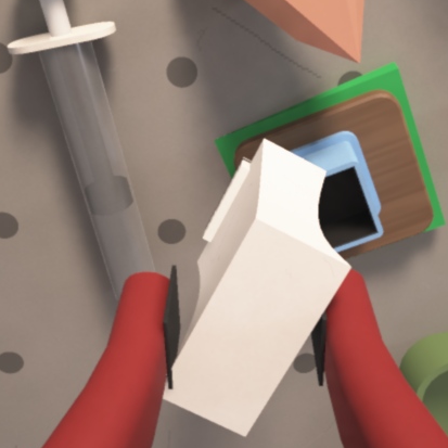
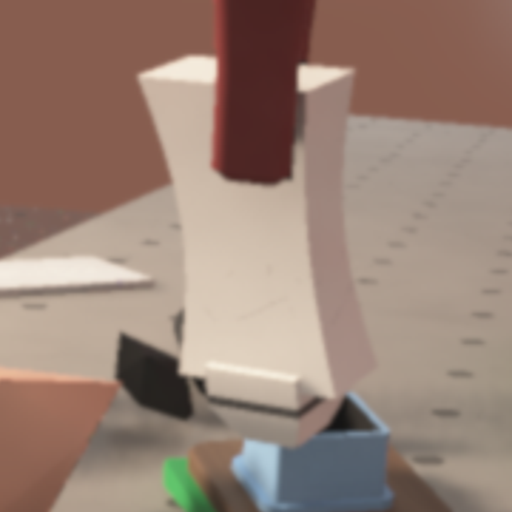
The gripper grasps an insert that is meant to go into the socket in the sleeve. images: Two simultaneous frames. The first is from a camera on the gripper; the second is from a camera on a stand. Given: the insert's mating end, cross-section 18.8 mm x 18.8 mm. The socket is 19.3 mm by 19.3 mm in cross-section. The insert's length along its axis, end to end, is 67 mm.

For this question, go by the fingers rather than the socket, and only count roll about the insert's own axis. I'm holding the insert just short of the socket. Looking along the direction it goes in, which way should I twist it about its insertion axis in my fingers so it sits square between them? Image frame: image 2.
Counterclockwise
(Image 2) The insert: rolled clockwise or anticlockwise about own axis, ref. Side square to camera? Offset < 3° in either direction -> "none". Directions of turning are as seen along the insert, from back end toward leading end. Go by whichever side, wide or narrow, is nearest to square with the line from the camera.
clockwise
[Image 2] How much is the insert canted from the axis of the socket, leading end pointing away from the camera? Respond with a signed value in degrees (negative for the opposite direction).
3.3
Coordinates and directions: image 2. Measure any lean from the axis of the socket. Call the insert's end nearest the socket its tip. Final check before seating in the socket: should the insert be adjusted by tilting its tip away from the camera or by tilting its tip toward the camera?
It should be adjusted by tilting its tip 3.3° toward the camera.
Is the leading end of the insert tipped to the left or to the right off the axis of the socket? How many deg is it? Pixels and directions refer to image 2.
right, 9.2°
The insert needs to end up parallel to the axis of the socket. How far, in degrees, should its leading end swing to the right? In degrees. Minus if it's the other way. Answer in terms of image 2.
-9.2
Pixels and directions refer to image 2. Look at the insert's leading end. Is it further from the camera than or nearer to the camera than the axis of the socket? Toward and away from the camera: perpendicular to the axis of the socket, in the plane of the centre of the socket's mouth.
nearer
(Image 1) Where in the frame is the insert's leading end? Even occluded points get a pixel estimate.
(261, 201)
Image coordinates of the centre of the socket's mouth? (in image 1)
(328, 214)
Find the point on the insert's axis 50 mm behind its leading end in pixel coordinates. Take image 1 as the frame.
(254, 287)
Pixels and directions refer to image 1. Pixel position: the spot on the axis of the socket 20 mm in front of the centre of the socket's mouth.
(340, 255)
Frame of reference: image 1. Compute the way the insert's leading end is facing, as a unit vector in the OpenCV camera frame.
[0.03, -0.31, 0.95]
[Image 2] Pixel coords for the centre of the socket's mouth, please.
(317, 414)
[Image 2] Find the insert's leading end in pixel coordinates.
(286, 431)
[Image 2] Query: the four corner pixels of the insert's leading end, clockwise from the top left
(243, 439), (276, 415), (327, 424), (295, 448)
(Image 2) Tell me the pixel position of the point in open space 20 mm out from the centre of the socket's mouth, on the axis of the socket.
(325, 317)
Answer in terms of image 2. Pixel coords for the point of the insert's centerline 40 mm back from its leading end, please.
(263, 225)
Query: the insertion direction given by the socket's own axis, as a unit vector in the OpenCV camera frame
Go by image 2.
[-0.14, 0.92, 0.38]
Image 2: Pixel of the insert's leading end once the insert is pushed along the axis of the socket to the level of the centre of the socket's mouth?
(285, 444)
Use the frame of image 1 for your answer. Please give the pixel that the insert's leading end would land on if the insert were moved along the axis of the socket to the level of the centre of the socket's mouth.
(261, 196)
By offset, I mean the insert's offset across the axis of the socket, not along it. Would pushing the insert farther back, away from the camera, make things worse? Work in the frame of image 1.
No
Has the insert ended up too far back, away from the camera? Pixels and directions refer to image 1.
No
